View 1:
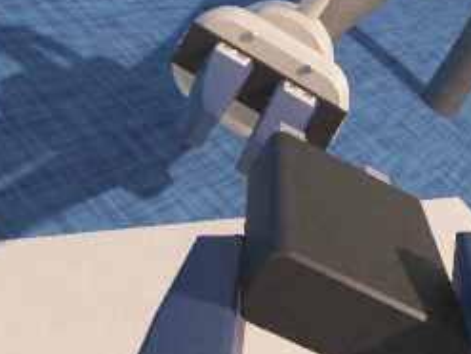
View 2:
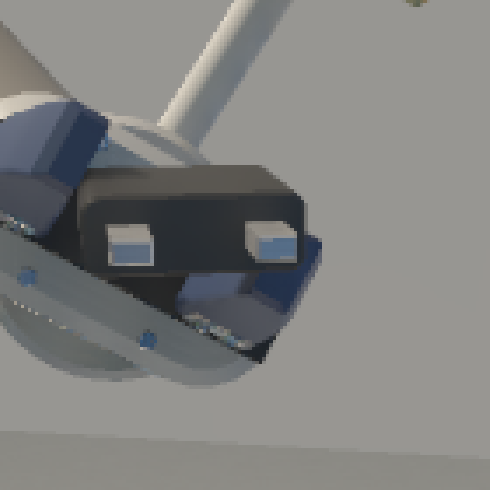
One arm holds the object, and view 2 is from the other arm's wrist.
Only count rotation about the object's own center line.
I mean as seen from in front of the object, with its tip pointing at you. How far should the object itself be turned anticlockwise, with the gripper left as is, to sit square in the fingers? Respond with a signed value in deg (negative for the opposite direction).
-30.7
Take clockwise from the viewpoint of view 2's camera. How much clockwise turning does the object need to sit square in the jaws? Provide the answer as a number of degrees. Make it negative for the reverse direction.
30.7
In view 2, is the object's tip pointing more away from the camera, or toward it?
toward
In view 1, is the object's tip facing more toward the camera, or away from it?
away
